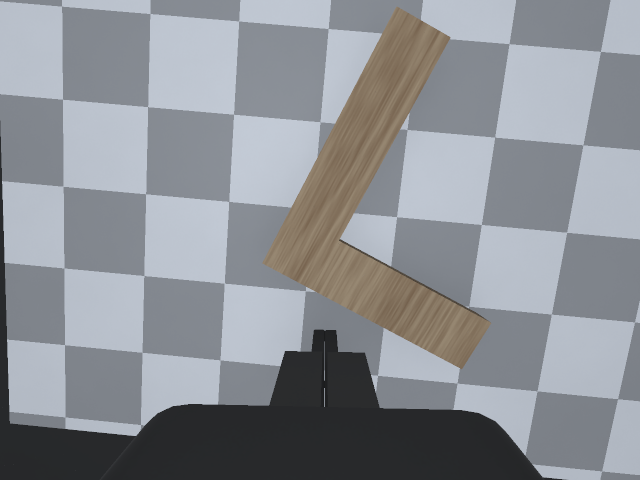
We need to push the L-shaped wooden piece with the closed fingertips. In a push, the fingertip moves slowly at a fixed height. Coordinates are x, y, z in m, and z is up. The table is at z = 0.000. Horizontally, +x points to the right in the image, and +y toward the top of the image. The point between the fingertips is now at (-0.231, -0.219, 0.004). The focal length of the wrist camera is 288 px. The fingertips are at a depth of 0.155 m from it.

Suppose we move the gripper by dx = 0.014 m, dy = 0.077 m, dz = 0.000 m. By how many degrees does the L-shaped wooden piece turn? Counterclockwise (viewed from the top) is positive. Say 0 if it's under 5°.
-8

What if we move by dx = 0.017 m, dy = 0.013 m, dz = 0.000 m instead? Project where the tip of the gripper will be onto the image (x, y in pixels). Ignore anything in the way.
(356, 322)

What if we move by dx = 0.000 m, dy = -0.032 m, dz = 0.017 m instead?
(324, 424)
